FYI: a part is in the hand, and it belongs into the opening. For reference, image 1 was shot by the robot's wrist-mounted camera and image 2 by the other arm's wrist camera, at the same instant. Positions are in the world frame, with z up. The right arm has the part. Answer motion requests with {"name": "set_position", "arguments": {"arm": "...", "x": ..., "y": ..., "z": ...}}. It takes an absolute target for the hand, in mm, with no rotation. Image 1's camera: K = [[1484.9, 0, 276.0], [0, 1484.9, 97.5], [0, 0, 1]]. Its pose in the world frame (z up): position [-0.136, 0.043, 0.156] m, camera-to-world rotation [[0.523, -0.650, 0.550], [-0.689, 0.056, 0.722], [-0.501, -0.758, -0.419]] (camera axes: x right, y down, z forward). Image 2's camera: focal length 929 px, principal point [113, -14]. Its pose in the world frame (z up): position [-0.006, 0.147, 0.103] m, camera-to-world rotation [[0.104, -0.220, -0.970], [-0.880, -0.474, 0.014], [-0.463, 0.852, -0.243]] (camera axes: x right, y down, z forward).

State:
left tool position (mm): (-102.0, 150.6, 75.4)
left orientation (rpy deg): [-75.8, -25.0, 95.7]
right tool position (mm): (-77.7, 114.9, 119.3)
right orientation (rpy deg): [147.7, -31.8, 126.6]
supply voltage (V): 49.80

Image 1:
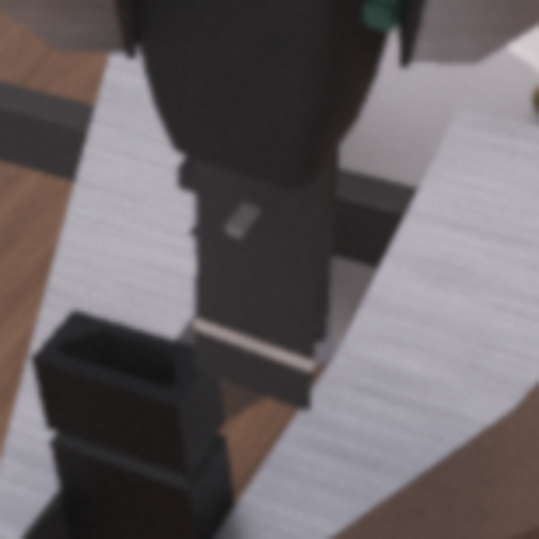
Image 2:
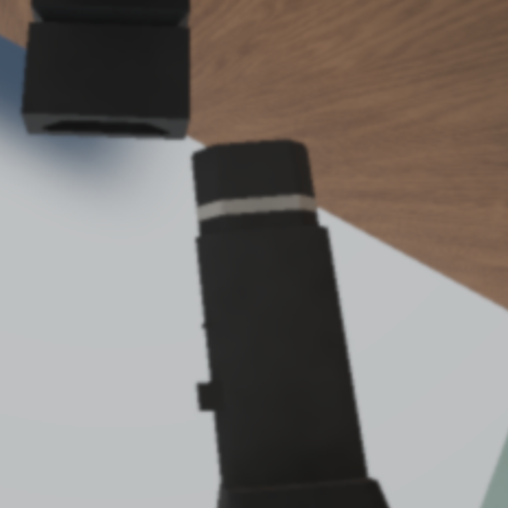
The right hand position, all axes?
(-77.7, 114.9, 119.3)
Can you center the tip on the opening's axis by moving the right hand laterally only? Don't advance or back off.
{"name": "set_position", "arguments": {"arm": "right", "x": -79.7, "y": 126.0, "z": 124.7}}
